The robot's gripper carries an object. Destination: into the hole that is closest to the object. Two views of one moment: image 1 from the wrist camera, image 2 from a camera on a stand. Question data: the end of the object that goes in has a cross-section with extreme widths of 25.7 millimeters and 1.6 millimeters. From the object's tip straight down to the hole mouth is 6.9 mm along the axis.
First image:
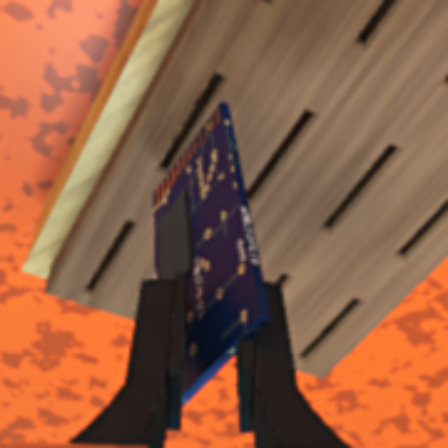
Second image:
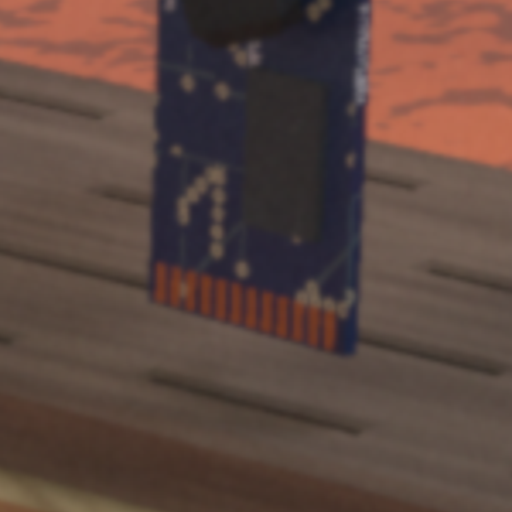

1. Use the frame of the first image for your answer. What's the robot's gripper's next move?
Tilt the object's back end 6 degrees left and 3 degrees to the near side, pivoting on its tip. Roll it 4 degrees counterclockwise, as seen from its back end. Then slide it straight in.
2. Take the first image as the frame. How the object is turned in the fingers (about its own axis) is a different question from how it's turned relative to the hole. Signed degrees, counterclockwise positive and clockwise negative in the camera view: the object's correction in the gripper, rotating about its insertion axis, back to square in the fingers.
30°
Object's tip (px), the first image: [189, 149]
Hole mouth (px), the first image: [190, 125]
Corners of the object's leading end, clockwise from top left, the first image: [220, 100], [228, 103], [160, 194], [153, 192]
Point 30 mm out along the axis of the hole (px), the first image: [184, 257]
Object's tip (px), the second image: [250, 328]
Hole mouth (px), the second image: [254, 400]
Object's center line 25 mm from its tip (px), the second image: [261, 57]
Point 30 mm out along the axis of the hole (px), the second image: [240, 83]
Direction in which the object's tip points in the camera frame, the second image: [-0.03, 0.96, 0.29]
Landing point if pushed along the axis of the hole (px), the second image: [253, 400]
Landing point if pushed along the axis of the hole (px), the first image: [190, 125]
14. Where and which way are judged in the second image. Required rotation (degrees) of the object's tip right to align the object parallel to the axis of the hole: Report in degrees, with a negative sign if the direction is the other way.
4
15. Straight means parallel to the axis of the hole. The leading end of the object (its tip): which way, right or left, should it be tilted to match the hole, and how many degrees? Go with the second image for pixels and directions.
Right, 4°
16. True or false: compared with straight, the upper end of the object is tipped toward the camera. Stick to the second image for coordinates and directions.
False
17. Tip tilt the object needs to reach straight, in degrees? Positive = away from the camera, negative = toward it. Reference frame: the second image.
+5°
